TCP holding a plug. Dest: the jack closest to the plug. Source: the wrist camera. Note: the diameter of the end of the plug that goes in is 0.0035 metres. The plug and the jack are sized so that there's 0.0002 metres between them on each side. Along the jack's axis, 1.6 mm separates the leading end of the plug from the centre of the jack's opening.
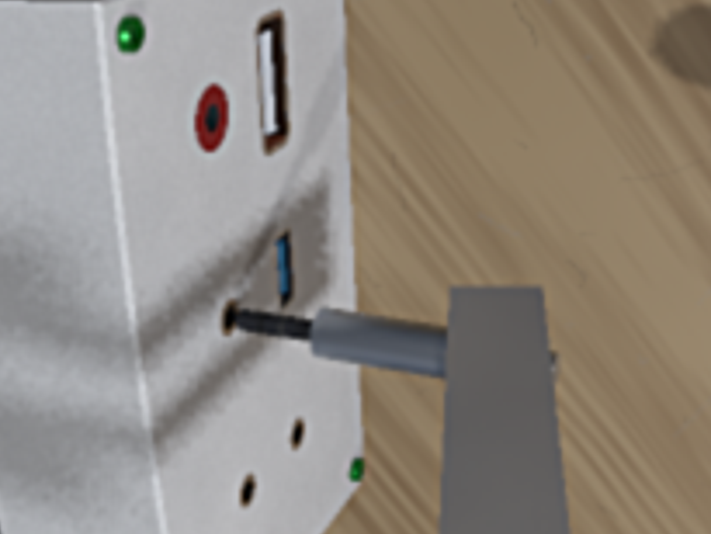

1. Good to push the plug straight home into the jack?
Yes. It's lined up and straight, so slide it straight in.

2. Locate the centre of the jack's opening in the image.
(229, 317)

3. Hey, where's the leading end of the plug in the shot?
(238, 319)

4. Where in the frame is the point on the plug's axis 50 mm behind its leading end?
(552, 370)

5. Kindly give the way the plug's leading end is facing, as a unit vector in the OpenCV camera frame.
[-0.95, -0.15, 0.28]

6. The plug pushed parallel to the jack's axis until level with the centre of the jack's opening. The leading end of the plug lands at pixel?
(229, 317)
